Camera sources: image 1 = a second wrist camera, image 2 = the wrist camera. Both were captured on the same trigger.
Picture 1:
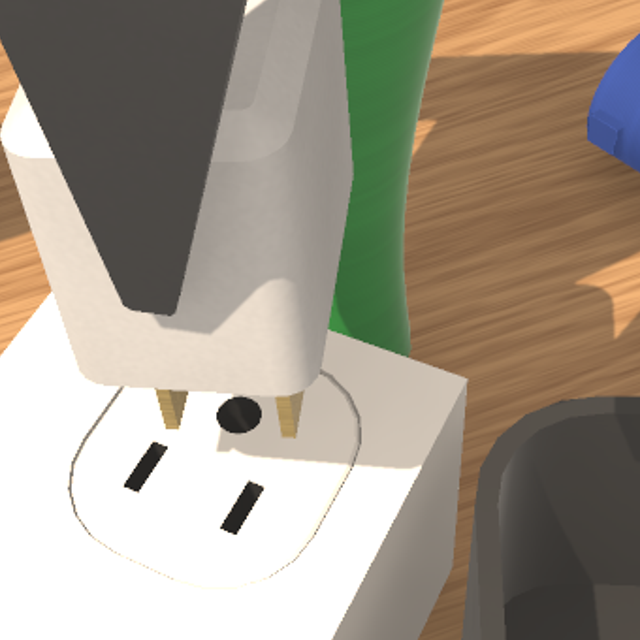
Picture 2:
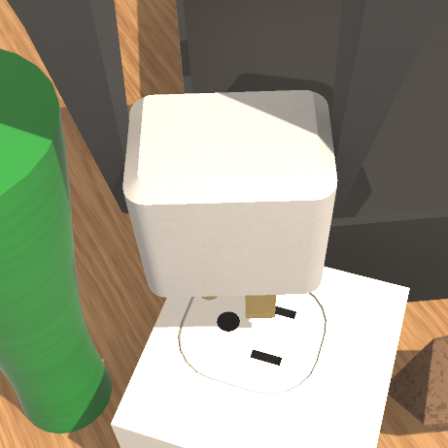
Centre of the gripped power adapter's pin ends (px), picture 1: [243, 375]
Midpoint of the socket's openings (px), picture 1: [215, 452]
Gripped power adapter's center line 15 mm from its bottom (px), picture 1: [225, 283]
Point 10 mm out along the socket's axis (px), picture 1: [206, 401]
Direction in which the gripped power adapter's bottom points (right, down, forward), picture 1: [0.15, 0.67, 0.73]
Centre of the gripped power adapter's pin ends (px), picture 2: [236, 291]
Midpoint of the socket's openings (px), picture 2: [252, 328]
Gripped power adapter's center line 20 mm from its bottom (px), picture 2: [233, 239]
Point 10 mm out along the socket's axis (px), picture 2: [253, 305]
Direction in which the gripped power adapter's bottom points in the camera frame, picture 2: [0.03, 0.52, 0.85]
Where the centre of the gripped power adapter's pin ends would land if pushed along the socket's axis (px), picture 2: [236, 315]
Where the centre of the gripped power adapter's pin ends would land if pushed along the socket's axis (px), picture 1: [250, 429]
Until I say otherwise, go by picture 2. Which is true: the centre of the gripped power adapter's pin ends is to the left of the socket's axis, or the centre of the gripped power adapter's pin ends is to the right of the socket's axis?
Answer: Left
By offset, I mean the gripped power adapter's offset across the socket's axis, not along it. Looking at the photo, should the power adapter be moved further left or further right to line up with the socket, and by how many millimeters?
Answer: Further right, 4 mm
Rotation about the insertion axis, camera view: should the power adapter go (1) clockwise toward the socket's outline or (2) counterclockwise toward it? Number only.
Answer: 1
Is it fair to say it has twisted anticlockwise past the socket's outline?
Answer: Yes
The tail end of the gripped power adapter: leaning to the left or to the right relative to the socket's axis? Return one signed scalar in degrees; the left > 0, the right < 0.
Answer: 1.1
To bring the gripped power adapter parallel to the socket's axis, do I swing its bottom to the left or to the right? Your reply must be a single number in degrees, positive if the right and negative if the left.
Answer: -1.1
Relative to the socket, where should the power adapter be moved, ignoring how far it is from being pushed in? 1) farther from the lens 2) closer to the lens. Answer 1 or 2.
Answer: 2
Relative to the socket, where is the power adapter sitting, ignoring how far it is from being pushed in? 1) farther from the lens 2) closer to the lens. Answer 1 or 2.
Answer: 1
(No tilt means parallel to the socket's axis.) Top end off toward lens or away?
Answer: toward
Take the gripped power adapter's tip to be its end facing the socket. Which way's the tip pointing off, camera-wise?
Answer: Away from the camera.
